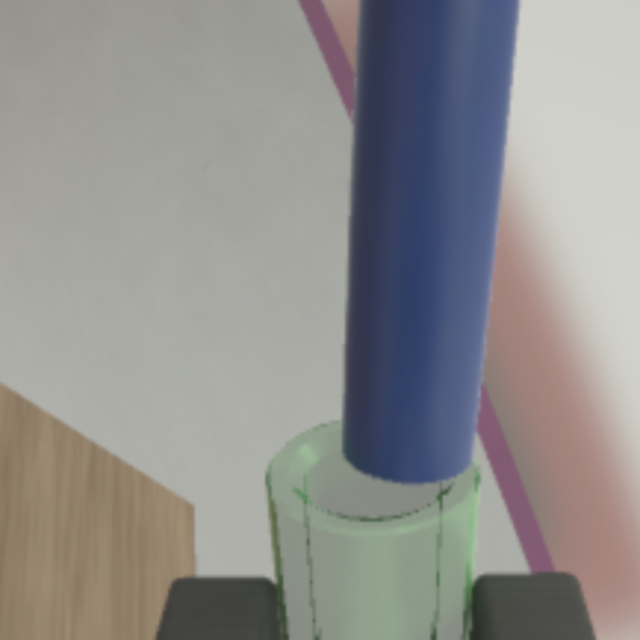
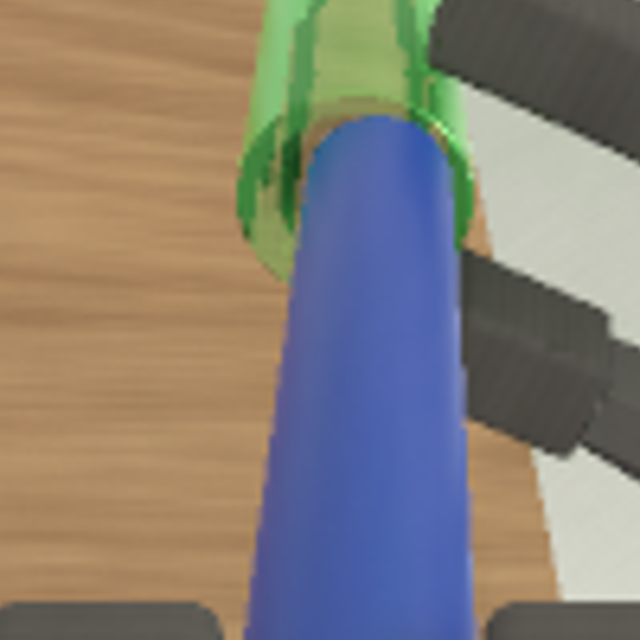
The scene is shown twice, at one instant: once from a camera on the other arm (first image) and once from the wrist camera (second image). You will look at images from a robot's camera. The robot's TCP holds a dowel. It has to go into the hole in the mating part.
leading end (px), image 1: [407, 449]
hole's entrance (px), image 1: [372, 468]
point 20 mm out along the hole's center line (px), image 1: [370, 256]
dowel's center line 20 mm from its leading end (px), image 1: [422, 229]
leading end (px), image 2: [379, 184]
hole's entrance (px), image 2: [355, 201]
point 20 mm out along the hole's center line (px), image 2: [353, 311]
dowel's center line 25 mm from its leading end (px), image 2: [373, 304]
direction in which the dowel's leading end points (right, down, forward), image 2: [0.01, -0.56, 0.83]
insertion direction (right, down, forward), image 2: [0.00, -0.61, 0.79]
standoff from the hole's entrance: 2 mm
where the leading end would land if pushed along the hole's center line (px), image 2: [378, 173]
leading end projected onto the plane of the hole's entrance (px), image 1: [407, 472]
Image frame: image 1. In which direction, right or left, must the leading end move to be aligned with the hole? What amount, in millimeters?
left, 3 mm
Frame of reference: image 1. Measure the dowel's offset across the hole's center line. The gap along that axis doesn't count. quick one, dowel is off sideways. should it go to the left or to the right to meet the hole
to the left
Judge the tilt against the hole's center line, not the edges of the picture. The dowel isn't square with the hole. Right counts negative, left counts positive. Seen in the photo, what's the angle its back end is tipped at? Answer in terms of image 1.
-3°
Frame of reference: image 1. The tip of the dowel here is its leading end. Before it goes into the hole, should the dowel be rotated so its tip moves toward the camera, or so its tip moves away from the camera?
It should be rotated so its tip moves away from the camera.
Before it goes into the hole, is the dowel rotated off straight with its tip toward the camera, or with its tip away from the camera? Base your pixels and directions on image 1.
It's rotated with its tip toward the camera.
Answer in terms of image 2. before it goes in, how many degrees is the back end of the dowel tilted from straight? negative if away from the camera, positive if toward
+4°
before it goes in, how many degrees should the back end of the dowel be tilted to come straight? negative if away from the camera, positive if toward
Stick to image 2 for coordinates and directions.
-4°
